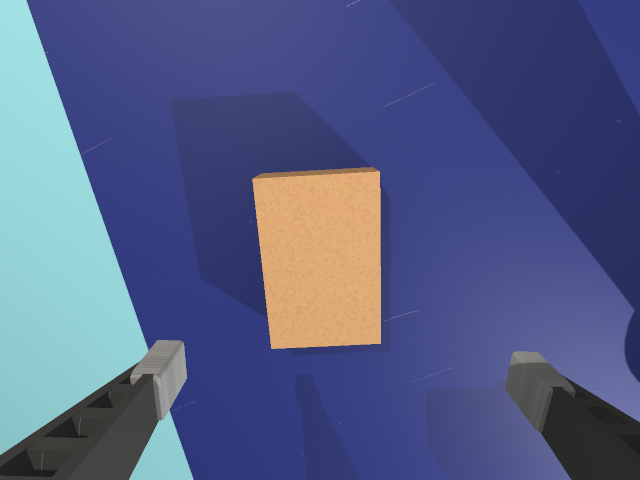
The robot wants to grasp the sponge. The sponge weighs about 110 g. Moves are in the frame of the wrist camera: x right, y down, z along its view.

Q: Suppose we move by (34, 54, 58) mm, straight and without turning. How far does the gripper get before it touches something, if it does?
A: All the way

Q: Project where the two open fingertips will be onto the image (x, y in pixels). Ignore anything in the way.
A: (308, 431) and (511, 437)

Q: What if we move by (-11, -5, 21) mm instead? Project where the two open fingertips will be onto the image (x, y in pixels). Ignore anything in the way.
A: (177, 326) and (443, 335)

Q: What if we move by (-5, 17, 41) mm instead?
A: (212, 366) and (441, 373)

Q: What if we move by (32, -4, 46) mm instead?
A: (303, 313) and (524, 321)

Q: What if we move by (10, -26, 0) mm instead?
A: (218, 270) and (540, 281)
